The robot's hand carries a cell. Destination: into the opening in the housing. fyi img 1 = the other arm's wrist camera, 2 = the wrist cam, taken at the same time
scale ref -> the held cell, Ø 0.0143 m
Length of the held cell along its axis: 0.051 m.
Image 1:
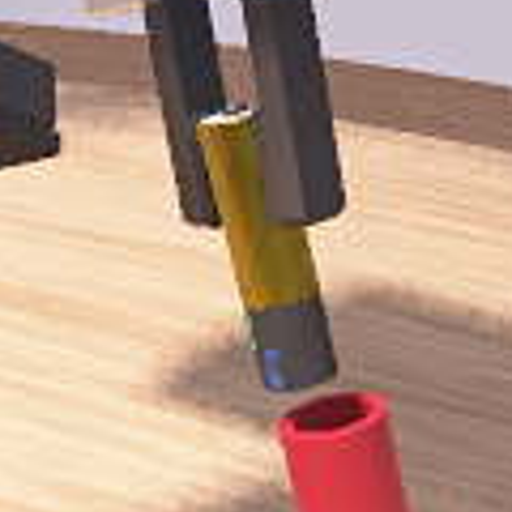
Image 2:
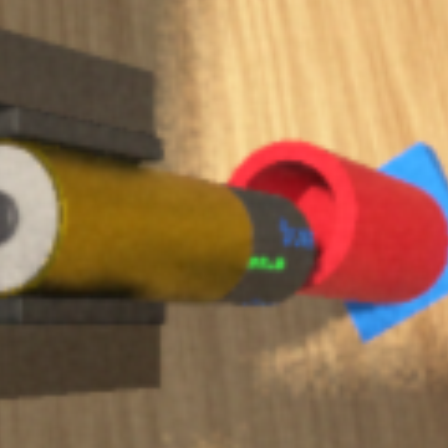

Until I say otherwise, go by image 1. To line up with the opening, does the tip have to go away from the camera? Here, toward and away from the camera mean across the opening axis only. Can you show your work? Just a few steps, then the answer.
Image 1: tip at [301, 378], opening at [331, 415]
Image 2: tip at [265, 250], opening at [285, 216]
Let g be the gap along the axis, d the offset away from image 1's camera, and s the offset to the right in image 1
s ≈ -3.9 mm
In image 1 it looks 7.8 mm out along the axis: 0.92 g + 0.38 d = 7.8
In image 2 it looks 4.8 mm across the axis (down is positive): 0.9 d - 0.44 s = 4.8
Solving: g = 7.1 mm, d = 3.4 mm
Final answer: no
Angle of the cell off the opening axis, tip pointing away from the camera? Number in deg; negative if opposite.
-2
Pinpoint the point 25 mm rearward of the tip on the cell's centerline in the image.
[269, 249]
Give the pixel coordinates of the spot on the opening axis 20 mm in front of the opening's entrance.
[307, 313]
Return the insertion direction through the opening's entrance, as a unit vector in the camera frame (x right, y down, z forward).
[0.24, 0.86, 0.45]
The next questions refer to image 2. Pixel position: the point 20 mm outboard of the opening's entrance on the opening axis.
[211, 197]
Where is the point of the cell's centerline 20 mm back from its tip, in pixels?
[181, 239]
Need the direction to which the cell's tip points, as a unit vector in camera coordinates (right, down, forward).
[0.44, -0.01, 0.90]
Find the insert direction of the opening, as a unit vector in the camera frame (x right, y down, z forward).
[0.41, 0.02, 0.91]
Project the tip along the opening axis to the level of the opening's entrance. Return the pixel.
[289, 254]
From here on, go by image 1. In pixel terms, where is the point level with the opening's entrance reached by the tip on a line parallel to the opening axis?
[309, 413]
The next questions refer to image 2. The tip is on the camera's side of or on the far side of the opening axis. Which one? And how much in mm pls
1.8 mm to the camera's side
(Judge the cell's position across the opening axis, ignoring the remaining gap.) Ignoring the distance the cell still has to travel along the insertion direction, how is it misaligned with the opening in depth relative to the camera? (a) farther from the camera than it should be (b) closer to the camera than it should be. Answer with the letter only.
b
